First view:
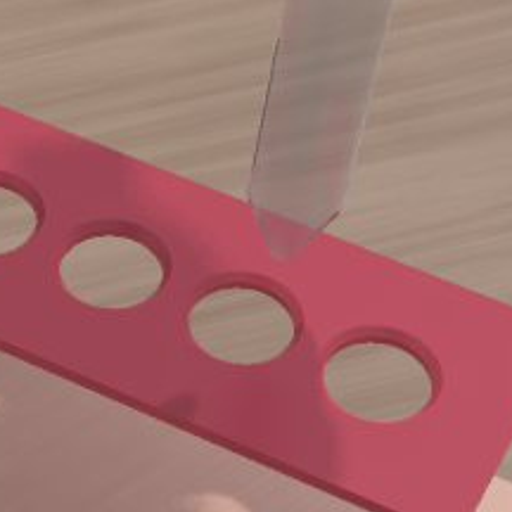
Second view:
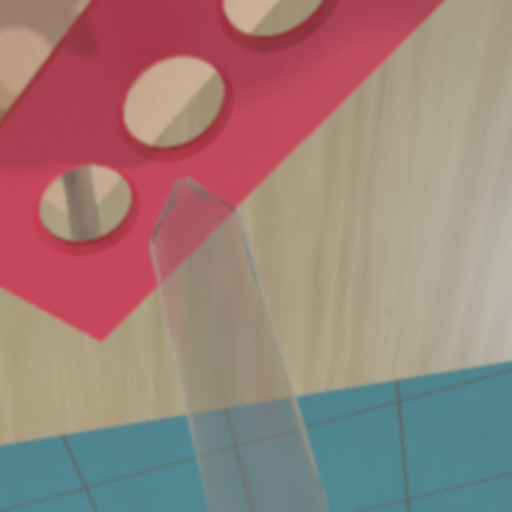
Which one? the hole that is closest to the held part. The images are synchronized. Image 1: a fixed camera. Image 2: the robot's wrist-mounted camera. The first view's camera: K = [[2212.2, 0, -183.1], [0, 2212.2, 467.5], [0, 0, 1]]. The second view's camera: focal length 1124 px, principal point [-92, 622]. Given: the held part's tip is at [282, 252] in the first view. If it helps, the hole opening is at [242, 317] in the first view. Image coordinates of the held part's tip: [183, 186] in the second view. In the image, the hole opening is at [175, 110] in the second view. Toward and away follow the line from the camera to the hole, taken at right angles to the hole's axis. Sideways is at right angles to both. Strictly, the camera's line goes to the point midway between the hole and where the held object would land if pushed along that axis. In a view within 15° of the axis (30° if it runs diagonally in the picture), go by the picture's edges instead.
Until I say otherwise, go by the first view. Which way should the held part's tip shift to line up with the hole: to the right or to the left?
Left
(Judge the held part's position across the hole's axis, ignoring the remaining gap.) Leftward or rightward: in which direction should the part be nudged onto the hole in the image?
Leftward
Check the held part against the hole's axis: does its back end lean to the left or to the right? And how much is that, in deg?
Right, 1°
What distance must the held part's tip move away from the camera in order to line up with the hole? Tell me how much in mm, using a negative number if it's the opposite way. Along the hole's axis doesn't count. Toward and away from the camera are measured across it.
-1.0
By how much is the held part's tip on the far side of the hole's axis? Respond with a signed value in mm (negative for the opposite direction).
1.0
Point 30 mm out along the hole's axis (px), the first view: [271, 146]
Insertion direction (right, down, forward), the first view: [0.05, 0.59, 0.81]
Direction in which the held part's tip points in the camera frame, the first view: [0.02, 0.60, 0.80]
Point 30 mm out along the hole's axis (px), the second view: [212, 253]
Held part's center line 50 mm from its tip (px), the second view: [260, 484]
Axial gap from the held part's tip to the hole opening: 11.7 mm
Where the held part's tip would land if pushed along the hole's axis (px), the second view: [170, 134]
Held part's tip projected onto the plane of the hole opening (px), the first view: [270, 315]
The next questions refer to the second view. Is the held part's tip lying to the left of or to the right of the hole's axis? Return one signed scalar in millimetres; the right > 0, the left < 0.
-1.3
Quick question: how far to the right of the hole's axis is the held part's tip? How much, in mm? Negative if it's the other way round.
-1.3
